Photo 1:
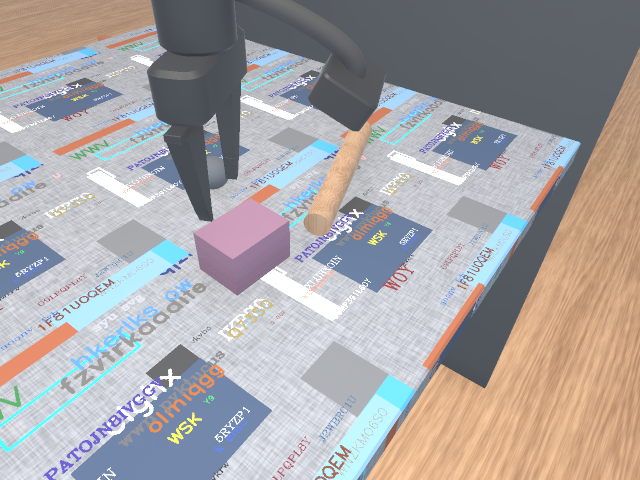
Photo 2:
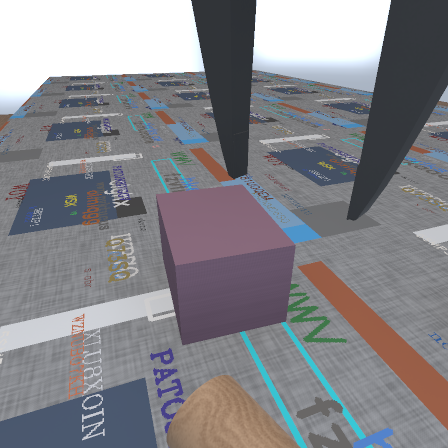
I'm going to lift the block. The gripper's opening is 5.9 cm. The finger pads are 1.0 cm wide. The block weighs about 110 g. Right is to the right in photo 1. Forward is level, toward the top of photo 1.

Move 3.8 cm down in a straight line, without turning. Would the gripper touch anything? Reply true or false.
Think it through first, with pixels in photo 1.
Path of the gripper's tip: (220, 198) to (224, 232)
Height above the table: 5.1 cm to 1.3 cm
After 1.0 cm, a finger hits the block at (203, 228).
Answer: true
